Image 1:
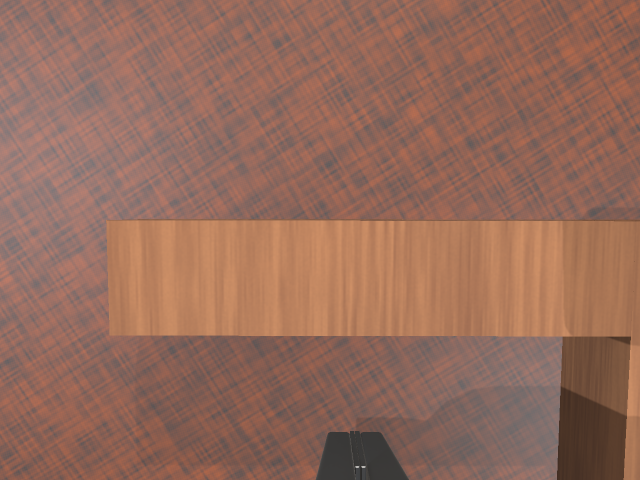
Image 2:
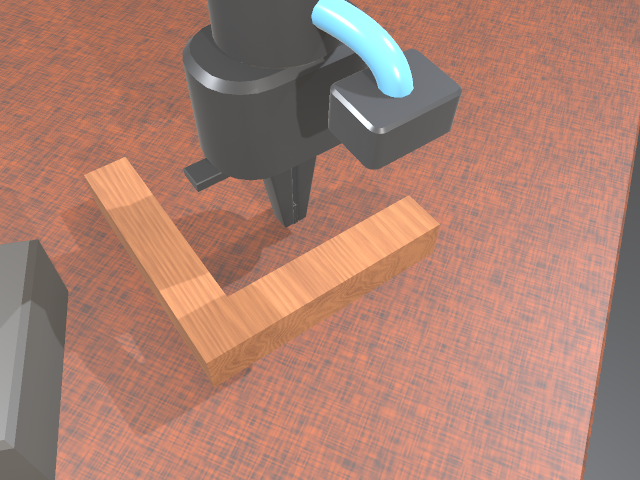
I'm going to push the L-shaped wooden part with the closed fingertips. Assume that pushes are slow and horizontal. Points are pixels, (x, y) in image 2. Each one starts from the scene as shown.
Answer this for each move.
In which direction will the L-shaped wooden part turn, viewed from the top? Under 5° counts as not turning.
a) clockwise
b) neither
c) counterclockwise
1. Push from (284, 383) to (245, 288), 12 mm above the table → b
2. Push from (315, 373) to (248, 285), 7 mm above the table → b
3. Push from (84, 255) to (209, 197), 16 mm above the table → a
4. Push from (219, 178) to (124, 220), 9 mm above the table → c
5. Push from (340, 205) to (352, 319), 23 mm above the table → a
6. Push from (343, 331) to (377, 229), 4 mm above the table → c
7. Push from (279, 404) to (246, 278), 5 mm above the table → b
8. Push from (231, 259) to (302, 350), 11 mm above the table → b
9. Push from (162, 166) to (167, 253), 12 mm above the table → c
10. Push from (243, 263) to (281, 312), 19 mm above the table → b
